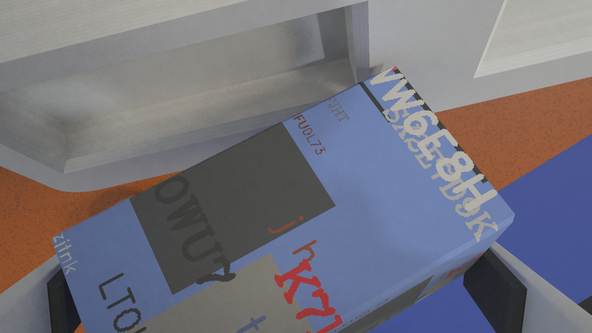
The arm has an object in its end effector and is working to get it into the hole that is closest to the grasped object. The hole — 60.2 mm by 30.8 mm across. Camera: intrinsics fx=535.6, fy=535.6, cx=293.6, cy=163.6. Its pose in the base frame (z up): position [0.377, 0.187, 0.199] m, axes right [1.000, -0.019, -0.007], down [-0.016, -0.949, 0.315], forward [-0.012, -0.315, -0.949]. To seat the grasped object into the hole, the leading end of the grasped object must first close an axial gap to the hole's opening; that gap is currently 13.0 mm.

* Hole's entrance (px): (183, 105)
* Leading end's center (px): (244, 182)
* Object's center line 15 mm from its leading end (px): (285, 253)
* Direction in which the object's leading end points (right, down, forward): [-0.49, -0.77, 0.41]
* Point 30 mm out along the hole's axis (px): (207, 281)
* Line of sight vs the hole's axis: 64°
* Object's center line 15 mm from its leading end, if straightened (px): (258, 266)
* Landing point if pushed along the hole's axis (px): (233, 117)

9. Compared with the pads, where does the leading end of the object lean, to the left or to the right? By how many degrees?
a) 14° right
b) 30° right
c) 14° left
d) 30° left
d

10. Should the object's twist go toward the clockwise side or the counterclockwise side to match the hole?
counterclockwise

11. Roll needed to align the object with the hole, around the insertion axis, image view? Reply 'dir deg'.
ccw 9

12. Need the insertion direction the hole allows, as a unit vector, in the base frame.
[-0.18, 0.79, -0.58]

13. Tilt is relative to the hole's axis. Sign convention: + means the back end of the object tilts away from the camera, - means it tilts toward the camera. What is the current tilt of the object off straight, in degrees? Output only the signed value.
-10

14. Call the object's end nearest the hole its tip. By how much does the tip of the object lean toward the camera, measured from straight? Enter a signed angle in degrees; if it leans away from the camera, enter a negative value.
-10°

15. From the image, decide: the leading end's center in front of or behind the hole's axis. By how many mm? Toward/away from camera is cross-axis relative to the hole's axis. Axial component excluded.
7.6 mm behind

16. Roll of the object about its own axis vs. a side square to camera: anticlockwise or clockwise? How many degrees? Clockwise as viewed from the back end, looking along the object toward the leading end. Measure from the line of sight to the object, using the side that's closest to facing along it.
5° clockwise
